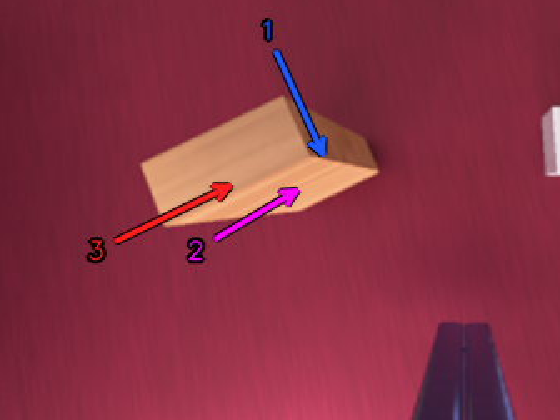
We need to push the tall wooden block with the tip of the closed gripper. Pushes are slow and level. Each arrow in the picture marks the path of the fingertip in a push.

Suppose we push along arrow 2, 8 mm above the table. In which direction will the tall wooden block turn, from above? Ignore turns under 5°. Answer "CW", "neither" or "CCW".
neither
